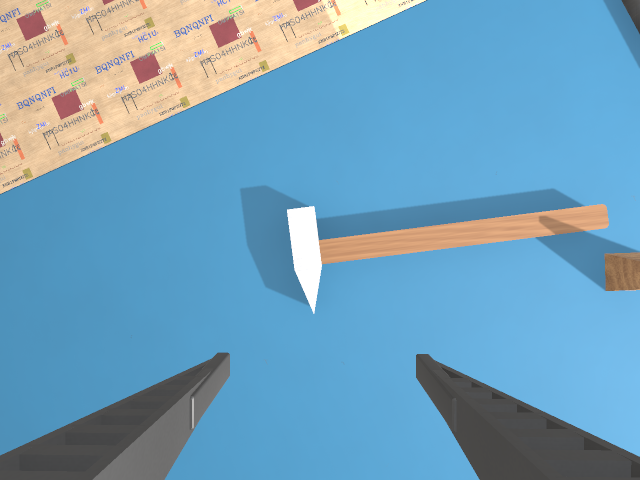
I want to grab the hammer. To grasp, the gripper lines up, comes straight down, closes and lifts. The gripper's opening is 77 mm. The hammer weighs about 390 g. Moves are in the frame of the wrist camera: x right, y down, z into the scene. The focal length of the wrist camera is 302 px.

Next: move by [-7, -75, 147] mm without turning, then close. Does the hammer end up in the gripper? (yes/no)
yes
